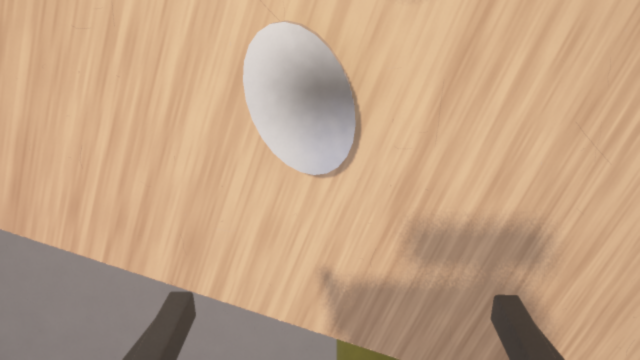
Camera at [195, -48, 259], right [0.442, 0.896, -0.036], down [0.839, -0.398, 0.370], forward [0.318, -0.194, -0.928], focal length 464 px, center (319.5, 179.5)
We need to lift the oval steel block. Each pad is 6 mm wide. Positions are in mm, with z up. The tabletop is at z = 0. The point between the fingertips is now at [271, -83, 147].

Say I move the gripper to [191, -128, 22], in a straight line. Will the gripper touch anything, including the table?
No

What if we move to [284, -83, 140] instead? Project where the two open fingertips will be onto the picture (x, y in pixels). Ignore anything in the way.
[222, 318] and [496, 321]

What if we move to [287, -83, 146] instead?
[224, 340] and [507, 344]
